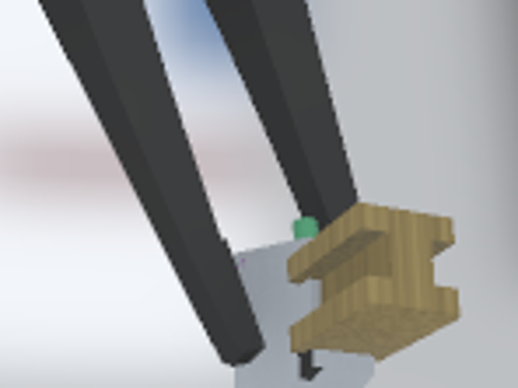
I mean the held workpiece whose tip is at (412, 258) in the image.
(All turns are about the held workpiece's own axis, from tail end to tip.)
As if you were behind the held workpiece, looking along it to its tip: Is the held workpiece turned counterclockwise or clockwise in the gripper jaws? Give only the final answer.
counterclockwise

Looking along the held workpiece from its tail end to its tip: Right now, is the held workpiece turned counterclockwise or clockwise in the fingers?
counterclockwise

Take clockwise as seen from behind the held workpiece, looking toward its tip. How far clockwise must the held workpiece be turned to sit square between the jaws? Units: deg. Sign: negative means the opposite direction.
16
